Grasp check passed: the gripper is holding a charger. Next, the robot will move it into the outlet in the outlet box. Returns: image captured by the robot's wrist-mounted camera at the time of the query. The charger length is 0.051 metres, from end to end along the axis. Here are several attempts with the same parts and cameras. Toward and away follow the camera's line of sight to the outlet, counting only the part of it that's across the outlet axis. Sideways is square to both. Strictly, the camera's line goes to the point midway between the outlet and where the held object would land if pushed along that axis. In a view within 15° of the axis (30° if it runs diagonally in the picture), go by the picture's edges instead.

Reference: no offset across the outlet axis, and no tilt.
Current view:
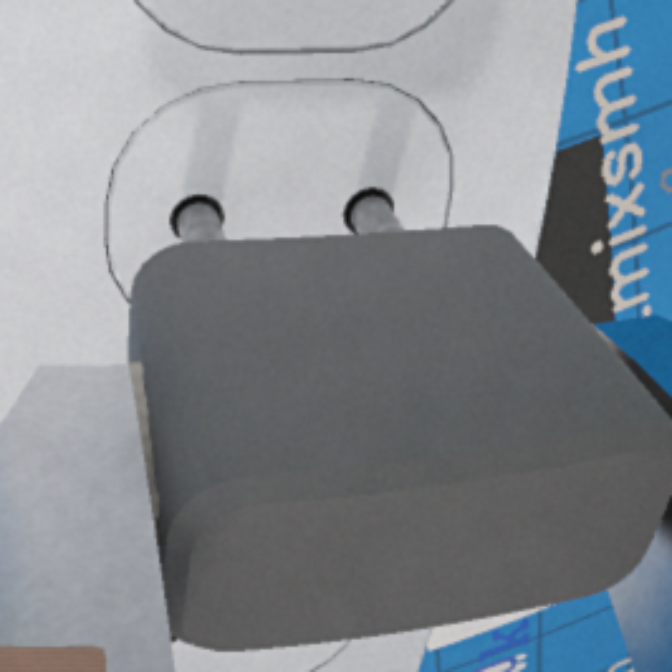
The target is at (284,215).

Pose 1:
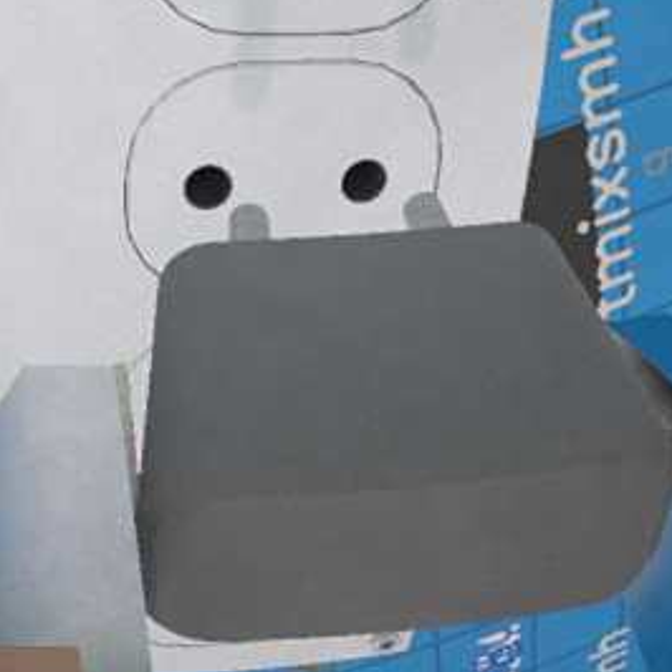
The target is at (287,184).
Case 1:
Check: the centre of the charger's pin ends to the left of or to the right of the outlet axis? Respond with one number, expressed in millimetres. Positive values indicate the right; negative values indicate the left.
3.2

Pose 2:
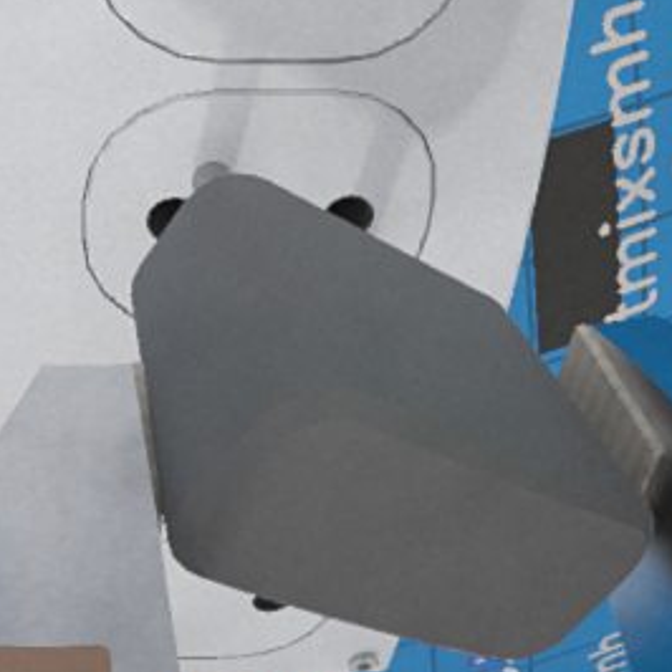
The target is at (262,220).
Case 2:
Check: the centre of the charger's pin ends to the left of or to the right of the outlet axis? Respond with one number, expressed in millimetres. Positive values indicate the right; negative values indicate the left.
2.4
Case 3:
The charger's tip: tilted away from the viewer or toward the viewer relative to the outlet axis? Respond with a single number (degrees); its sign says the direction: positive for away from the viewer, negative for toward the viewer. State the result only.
4

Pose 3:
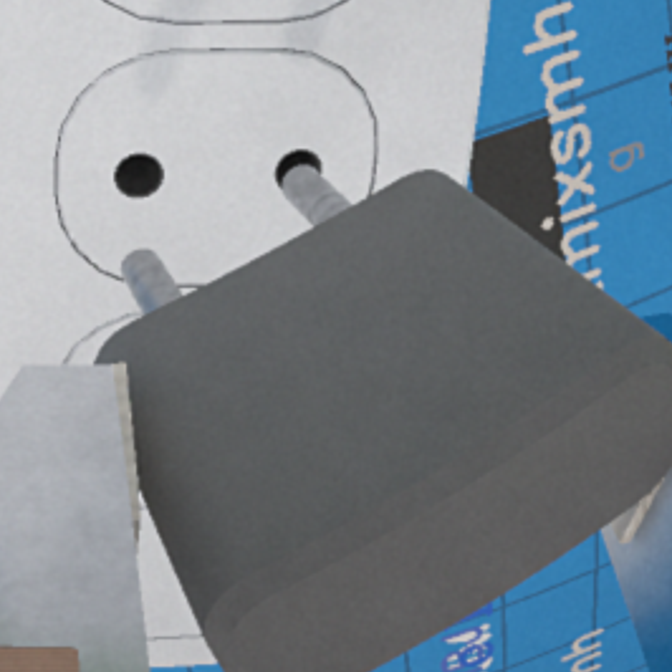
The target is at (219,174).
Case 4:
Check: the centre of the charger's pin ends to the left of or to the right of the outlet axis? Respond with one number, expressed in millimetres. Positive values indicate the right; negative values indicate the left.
-1.9

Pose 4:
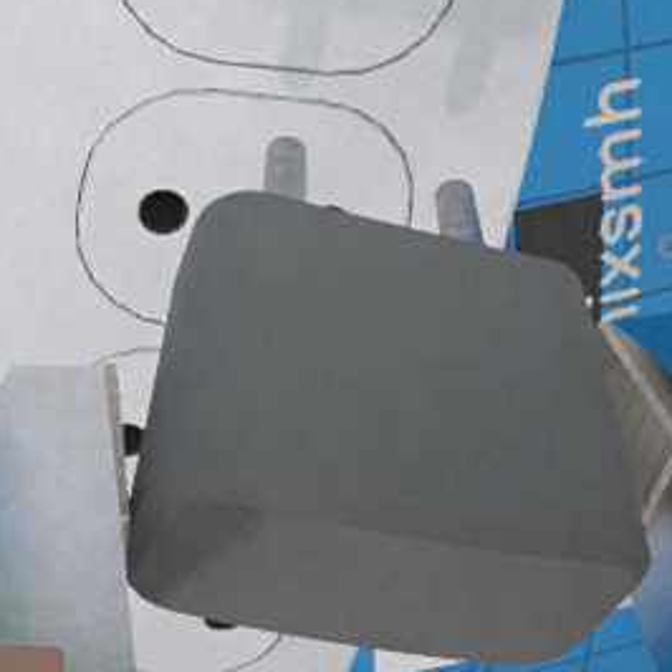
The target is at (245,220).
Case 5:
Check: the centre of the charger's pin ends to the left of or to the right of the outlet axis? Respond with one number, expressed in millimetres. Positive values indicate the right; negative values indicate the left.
14.6
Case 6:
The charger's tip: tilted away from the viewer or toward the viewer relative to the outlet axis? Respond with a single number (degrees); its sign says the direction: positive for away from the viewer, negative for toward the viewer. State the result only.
-8

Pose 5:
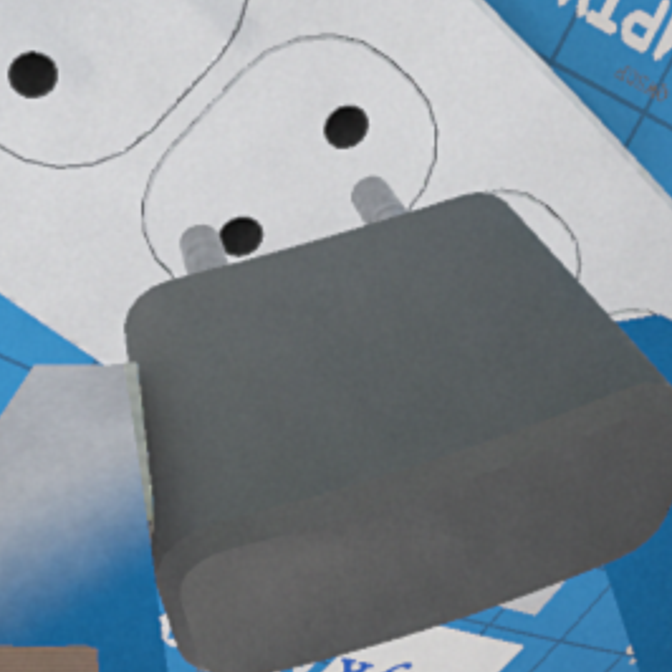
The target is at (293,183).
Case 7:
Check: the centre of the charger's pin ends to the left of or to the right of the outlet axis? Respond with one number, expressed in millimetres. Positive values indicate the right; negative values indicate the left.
-2.6

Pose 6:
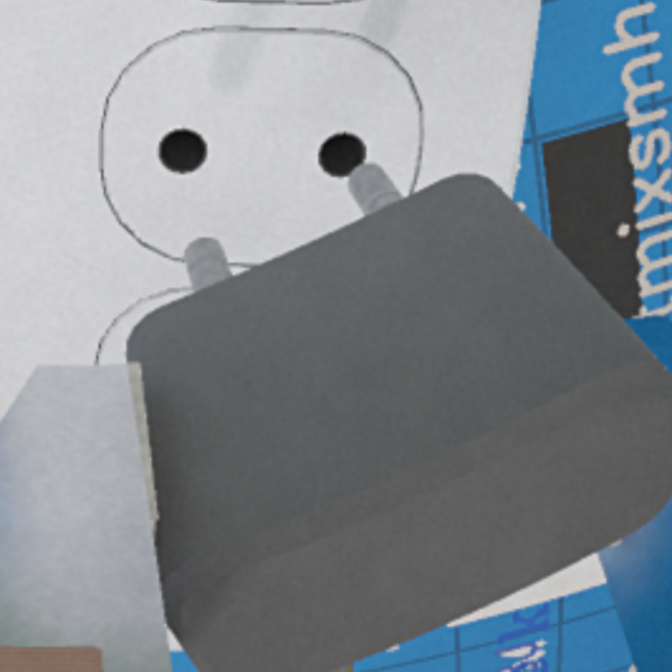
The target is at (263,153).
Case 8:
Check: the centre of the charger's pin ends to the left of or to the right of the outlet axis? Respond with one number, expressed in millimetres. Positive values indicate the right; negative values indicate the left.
1.2

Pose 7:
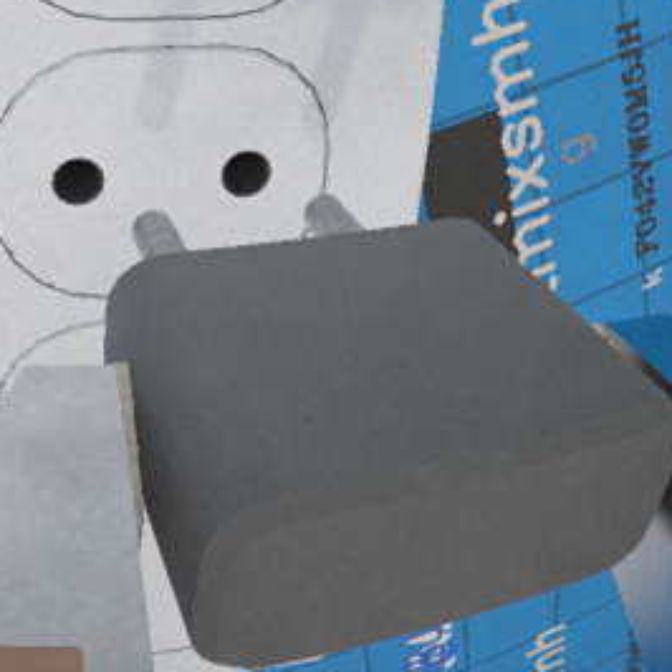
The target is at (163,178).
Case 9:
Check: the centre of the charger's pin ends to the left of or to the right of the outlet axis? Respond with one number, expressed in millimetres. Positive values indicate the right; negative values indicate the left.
5.4
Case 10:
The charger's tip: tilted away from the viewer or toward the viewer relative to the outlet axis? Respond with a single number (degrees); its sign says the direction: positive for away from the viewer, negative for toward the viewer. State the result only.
-2
